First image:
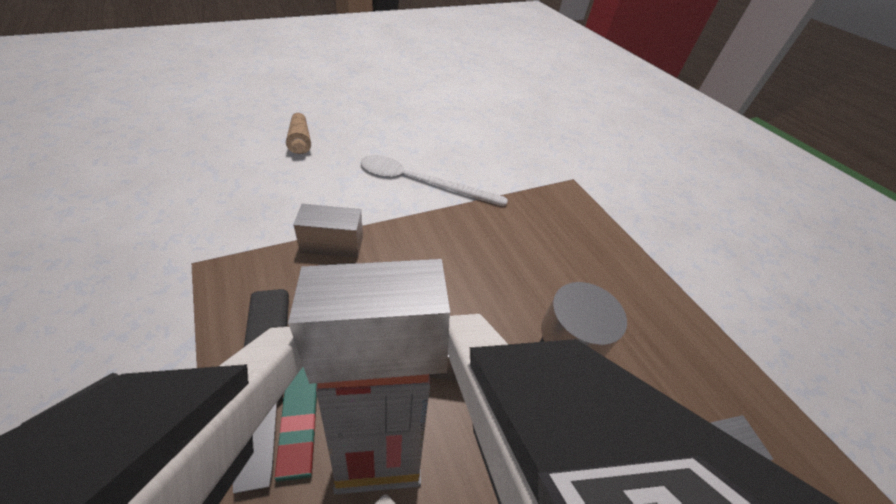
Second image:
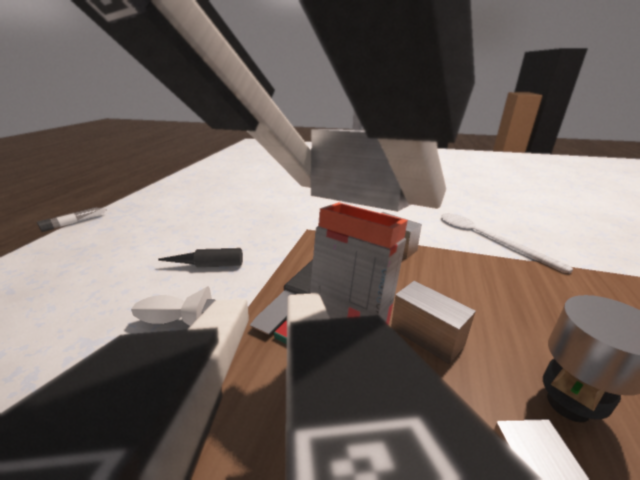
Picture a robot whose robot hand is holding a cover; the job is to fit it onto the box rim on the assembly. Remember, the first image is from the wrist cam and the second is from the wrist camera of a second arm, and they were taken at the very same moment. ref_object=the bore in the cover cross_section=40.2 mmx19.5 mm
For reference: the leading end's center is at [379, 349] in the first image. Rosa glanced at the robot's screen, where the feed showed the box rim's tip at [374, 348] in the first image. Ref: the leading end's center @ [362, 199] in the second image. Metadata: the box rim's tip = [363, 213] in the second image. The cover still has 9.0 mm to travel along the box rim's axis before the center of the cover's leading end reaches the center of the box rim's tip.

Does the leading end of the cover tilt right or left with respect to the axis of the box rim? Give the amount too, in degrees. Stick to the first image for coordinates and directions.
right, 3.8 deg

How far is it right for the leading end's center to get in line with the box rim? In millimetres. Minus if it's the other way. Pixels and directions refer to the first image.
-1.9

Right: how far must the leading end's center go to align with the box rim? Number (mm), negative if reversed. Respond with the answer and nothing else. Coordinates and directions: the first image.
-1.9

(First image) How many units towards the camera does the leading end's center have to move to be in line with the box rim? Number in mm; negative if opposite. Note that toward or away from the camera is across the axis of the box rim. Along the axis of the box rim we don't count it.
-7.3

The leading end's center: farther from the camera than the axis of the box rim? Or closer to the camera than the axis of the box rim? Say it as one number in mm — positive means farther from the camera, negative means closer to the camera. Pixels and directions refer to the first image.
-7.3

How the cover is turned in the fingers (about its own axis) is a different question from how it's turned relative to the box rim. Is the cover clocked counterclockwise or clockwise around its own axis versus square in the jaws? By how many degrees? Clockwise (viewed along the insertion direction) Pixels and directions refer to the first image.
0.0 deg

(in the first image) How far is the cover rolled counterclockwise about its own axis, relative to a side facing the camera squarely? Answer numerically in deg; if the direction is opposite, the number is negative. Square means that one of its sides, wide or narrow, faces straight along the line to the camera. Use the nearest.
-6.8
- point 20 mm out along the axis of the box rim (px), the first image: [372, 311]
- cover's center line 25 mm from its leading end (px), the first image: [373, 298]
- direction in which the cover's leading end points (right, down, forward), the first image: [-0.02, 0.76, 0.64]
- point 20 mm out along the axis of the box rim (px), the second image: [368, 172]
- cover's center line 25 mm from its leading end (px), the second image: [367, 141]
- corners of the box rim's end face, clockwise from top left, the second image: [319, 208], [338, 202], [407, 219], [393, 228]
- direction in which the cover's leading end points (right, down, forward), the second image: [-0.03, 0.94, 0.34]
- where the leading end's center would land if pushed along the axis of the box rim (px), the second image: [360, 218]
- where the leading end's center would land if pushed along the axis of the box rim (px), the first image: [380, 365]
